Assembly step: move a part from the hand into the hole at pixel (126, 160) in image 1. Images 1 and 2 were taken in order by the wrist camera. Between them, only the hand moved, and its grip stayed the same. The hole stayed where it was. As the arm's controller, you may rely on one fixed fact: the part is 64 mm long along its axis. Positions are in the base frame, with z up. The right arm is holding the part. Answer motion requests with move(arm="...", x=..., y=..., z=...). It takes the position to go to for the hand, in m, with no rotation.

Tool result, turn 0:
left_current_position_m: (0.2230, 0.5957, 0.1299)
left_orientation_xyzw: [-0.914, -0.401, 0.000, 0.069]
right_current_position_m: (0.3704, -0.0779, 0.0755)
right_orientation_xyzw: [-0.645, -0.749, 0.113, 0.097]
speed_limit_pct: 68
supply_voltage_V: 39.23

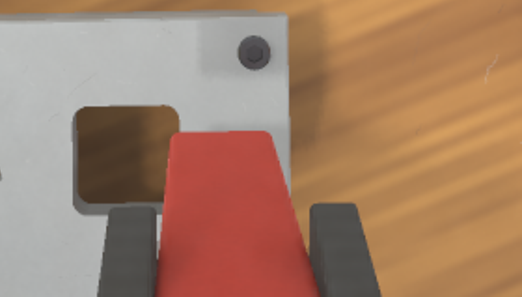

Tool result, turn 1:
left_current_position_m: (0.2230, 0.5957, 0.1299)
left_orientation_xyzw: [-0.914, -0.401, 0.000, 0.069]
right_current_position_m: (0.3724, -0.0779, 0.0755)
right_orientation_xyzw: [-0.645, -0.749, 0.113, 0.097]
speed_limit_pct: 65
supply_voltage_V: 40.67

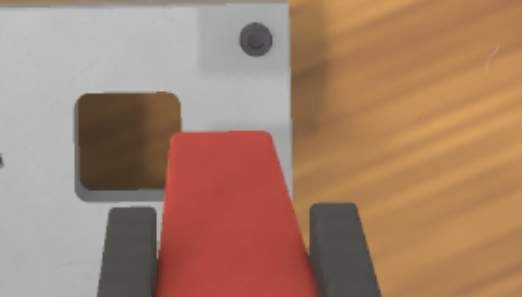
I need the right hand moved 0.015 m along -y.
move(arm="right", x=0.3724, y=-0.0929, z=0.0755)
